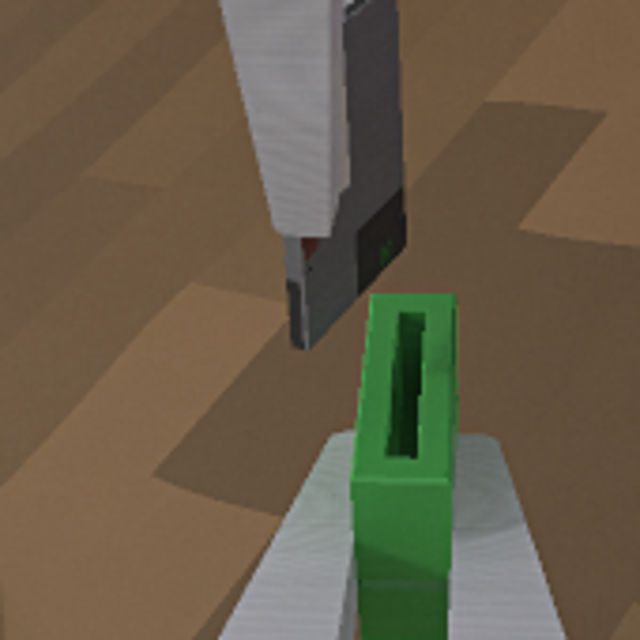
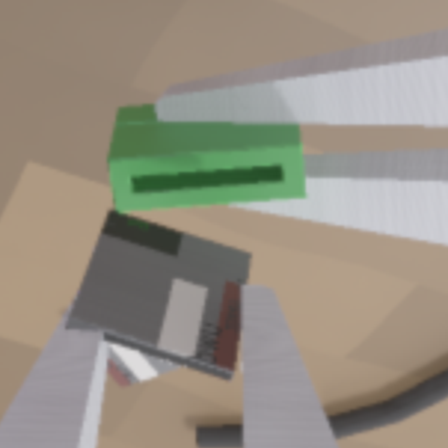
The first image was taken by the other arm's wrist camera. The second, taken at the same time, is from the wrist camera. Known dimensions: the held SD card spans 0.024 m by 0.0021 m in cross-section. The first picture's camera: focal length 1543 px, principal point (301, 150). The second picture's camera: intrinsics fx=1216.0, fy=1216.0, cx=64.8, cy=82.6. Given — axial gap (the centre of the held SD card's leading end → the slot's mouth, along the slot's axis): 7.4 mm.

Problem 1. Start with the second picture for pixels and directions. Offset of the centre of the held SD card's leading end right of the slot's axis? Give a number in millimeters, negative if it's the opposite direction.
-4

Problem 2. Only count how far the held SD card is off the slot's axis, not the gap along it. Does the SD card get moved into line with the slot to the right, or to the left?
right

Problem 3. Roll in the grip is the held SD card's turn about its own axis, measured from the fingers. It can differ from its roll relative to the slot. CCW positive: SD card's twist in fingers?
-17.1°

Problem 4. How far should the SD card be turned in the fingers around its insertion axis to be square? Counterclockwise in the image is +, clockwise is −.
17.1°

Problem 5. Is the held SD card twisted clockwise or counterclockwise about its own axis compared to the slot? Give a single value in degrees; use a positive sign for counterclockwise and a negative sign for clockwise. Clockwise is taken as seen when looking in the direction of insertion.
-21.8

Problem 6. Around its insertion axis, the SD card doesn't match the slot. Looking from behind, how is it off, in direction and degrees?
Clockwise by 21.8°

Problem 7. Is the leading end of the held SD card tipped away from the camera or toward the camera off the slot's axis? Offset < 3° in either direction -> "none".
none

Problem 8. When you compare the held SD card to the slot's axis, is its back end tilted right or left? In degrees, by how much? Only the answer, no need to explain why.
Left, 5.0°

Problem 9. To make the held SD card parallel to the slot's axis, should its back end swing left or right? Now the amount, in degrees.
Right, 5.0°

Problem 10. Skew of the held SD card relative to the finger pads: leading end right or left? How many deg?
Right, 5.1°

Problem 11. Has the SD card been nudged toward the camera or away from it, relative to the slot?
Away from it
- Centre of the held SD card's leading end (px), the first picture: (352, 295)
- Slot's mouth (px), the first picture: (407, 378)
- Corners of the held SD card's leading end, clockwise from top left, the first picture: (390, 244), (406, 247), (309, 352), (291, 348)
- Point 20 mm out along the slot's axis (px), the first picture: (401, 223)
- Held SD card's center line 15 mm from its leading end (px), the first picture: (345, 171)
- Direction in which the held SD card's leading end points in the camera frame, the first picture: [0.06, 0.90, 0.42]
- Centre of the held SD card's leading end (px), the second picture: (178, 235)
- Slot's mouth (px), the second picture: (206, 179)
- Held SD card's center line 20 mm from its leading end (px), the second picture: (161, 302)
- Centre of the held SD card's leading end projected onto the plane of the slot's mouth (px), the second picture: (180, 214)
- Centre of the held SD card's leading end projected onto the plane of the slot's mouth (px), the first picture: (355, 349)
